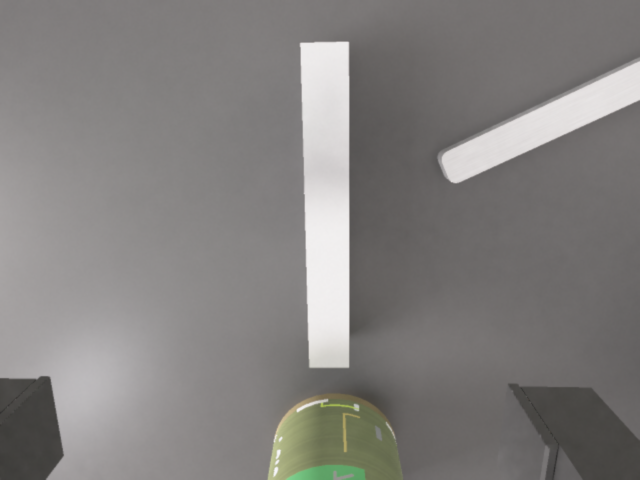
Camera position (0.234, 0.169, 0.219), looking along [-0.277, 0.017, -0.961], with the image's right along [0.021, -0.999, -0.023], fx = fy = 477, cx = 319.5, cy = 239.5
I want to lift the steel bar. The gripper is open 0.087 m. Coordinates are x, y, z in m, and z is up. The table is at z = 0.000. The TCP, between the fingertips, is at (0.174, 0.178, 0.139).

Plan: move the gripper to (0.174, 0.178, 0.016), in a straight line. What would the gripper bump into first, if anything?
Nothing

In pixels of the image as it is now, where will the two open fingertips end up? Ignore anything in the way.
(210, 242) and (406, 244)
